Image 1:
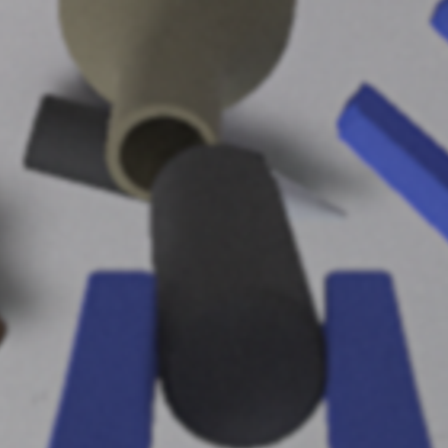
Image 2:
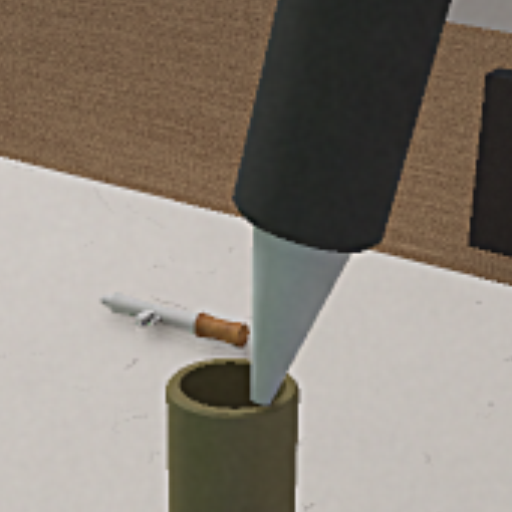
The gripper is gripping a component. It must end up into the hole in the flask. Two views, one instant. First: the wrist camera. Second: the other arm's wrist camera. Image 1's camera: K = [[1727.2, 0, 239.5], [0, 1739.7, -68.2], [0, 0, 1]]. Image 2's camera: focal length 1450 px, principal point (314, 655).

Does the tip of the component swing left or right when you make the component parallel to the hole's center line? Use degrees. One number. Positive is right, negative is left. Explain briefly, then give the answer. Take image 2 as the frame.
Tip at (260, 400)
30 mm back along its center line: (332, 123)
If it were straight, that would be at (266, 119)
The difference has a component of 67.1 px right
At about 10.17 px/mm, that's 67.1 / 10.17 = 6.6 mm
Its back end leans asin(6.6 / 30) = 13° that way, so its tip points left
So: 13

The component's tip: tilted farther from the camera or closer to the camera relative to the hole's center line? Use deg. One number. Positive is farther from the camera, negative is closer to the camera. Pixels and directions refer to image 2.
-4

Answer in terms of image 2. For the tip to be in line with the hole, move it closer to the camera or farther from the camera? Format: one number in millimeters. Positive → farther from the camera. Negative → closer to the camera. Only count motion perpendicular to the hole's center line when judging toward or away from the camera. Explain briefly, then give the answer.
Image 2: tip at (260, 400), hole at (232, 384)
Image 1: tip at (207, 159), hole at (164, 156)
Let g be the gap along the axis, d the offset away from image 2's camera, and s the offset to the right in image 2
s ≈ 3.1 mm
In image 2 it looks -1.6 mm out along the axis: 0.9 g + 0.43 d = -1.6
In image 1 it looks 5.5 mm across the axis (right is positive): -0.85 d + 0.52 s = 5.5
Solving: g = 0.4 mm, d = -4.6 mm
So: 4.6

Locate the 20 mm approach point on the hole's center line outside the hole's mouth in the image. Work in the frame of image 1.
(157, 239)

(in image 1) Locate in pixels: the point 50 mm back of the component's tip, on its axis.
(232, 302)

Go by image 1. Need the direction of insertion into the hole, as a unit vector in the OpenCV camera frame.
[0.00, -0.37, 0.93]

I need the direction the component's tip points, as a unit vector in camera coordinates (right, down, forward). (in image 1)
[-0.07, -0.16, 0.98]

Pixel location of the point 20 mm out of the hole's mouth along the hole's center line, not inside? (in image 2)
(234, 208)

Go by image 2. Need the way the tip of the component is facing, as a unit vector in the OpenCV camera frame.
[-0.26, 0.83, 0.50]

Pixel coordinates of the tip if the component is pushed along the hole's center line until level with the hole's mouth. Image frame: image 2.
(260, 403)

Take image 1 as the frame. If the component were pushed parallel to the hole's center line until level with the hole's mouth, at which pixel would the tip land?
(207, 157)
